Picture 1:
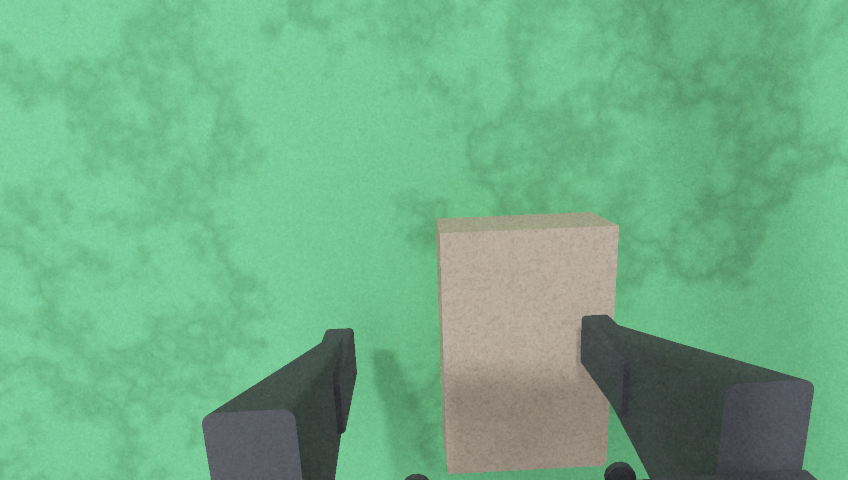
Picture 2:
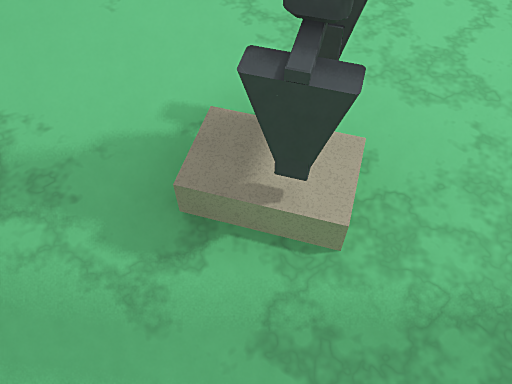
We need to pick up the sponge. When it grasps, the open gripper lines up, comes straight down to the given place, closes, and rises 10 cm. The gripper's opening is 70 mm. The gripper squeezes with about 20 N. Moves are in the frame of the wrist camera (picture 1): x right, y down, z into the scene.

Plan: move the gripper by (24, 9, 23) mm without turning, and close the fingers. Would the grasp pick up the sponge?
Yes.

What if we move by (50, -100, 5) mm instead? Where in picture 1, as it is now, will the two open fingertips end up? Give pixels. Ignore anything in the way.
(513, 34) and (729, 25)

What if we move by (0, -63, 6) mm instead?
(358, 151) and (574, 142)
